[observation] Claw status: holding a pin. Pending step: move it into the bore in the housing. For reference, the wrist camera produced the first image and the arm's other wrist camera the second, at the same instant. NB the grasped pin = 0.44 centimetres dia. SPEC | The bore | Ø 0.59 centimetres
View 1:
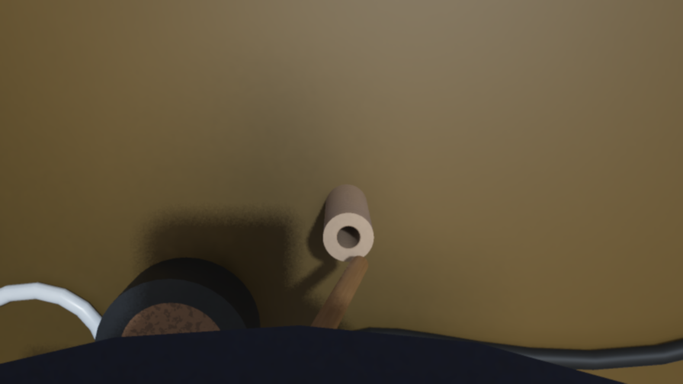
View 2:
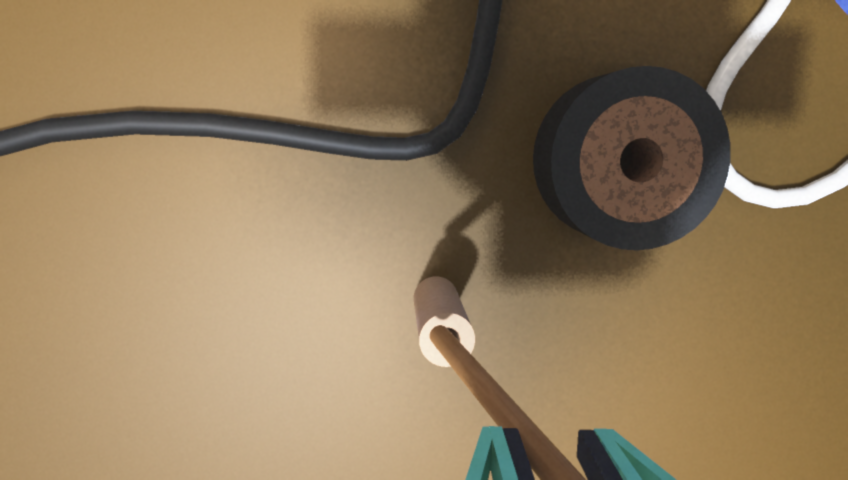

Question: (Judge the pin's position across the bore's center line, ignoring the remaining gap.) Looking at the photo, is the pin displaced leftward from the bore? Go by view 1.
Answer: No

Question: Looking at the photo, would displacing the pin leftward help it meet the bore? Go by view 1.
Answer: Yes

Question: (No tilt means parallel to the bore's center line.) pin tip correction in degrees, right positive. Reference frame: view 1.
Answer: -11

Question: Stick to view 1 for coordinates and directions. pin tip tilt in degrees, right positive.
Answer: 11

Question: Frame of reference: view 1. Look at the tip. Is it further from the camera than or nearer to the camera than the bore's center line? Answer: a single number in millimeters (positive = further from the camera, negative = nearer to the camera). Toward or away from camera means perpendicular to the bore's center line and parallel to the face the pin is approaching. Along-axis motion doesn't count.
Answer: 4

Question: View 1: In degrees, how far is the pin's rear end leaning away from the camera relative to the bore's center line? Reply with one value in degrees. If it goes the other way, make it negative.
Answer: -2

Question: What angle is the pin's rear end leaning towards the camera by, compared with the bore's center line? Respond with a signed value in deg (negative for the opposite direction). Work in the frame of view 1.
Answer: 2
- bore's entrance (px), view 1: (348, 237)
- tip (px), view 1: (359, 264)
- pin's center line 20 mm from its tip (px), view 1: (343, 293)
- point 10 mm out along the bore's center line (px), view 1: (349, 249)
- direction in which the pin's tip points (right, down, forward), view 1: [0.19, -0.19, 0.96]
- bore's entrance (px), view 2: (447, 340)
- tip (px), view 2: (439, 335)
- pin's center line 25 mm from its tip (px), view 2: (479, 381)
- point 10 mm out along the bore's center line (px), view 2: (451, 355)
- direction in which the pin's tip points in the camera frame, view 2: [-0.25, -0.17, 0.95]
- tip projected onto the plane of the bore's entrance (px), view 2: (436, 322)
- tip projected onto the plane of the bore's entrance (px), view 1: (358, 253)

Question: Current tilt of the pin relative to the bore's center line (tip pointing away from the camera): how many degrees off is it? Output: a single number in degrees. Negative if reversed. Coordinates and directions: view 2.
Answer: -4
